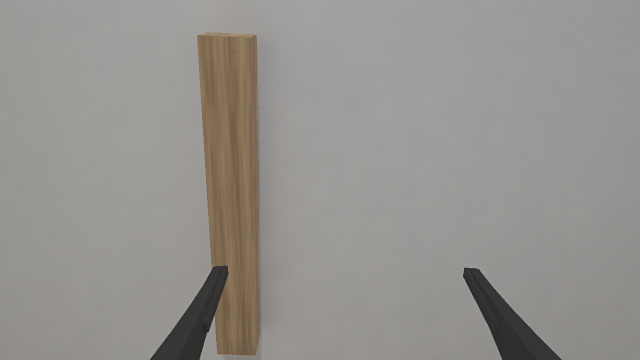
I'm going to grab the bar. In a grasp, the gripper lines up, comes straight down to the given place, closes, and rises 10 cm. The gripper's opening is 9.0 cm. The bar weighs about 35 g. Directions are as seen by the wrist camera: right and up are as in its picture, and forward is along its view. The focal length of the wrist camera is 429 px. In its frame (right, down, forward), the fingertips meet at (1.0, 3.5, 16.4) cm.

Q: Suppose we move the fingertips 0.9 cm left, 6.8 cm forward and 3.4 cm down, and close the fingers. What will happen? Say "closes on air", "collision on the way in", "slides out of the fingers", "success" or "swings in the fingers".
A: collision on the way in

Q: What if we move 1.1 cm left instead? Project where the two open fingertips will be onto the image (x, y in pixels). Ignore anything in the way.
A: (200, 269) and (435, 271)

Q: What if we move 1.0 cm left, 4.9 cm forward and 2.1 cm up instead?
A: (229, 207) and (410, 208)

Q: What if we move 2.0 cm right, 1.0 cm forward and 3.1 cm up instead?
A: (283, 188) and (504, 190)

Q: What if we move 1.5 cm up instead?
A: (228, 231) and (463, 233)
